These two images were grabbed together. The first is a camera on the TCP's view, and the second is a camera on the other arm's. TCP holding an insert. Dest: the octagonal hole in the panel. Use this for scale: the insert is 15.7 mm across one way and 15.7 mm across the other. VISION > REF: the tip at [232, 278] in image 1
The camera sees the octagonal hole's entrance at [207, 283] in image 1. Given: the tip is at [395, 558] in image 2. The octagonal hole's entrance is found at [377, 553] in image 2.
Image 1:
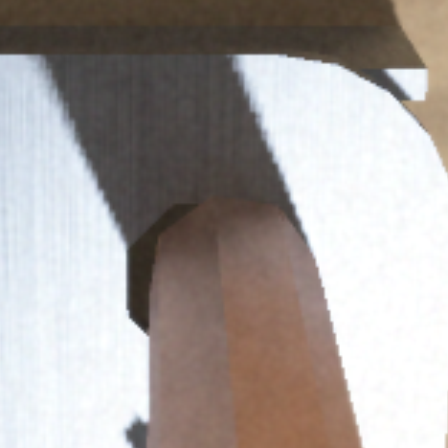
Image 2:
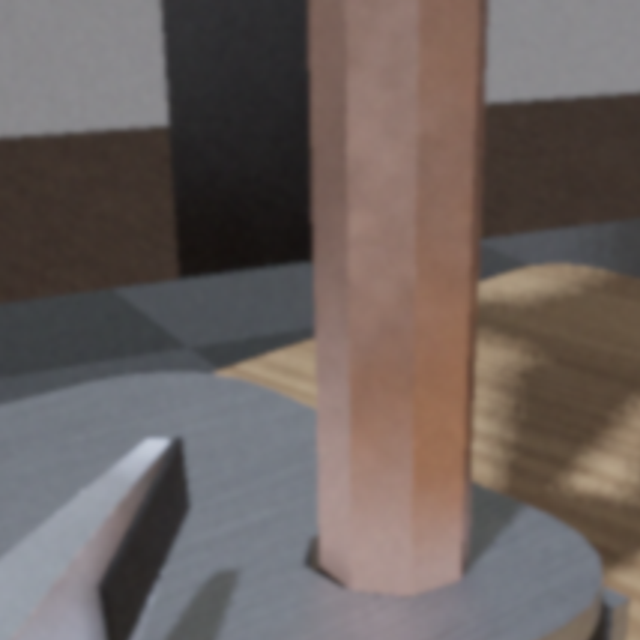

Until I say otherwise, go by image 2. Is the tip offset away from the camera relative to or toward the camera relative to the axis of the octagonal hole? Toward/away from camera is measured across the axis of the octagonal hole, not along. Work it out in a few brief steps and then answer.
Image 2: tip at [395, 558], octagonal hole at [377, 553]
Image 1: tip at [232, 278], octagonal hole at [207, 283]
Let g be the gap along the axis, d the offset away from image 2's camera, and s the offset to the right in image 2
s ≈ 2.0 mm
In image 2 it looks -0.6 mm out along the axis: 0.88 g + 0.47 d = -0.6
In image 1 it looks -0.3 mm out along the axis: 0.27 g - 0.7 d - 0.66 s = -0.3
Solving: g = 0.1 mm, d = -1.4 mm
Final answer: Toward

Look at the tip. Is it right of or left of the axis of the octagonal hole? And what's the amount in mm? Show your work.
Tip at [395, 558], octagonal hole at [377, 553]
Gap along the axis ≈ 0.2 mm
Pushed straight in, it lands at [395, 559]
Its miss has a component of 18.1 px right
Scale that way ≈ 8.93 px/mm
Offset = 18.1 / 8.93 = 2.0 mm
Final answer: 2.0 mm right
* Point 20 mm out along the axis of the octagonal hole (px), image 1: [212, 345]
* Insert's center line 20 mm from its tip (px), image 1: [239, 340]
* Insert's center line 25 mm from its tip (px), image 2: [397, 346]
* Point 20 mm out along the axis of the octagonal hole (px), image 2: [377, 387]
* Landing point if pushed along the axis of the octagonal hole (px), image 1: [232, 278]
